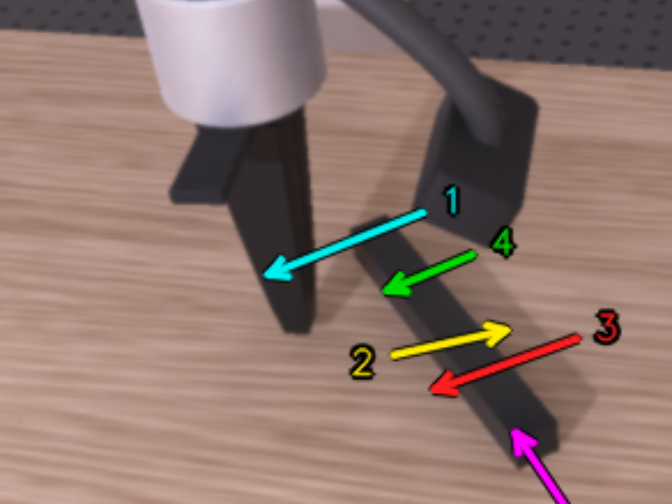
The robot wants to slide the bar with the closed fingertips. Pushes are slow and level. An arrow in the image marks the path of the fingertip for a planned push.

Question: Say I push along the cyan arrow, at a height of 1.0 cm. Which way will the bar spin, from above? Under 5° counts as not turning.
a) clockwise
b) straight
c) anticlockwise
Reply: c

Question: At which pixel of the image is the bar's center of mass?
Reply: (446, 331)

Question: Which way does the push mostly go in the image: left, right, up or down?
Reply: left
